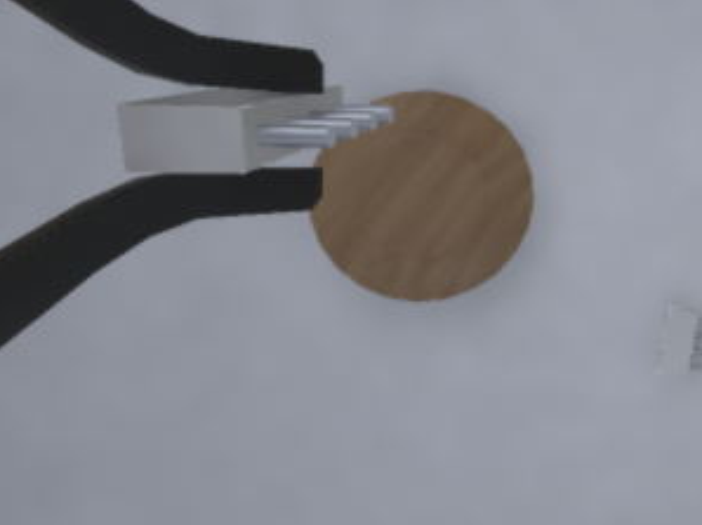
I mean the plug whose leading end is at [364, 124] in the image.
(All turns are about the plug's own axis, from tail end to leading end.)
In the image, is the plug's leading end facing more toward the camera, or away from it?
toward

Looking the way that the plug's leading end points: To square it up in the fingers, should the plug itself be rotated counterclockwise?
yes

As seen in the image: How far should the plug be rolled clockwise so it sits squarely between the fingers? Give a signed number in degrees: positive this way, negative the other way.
9.8
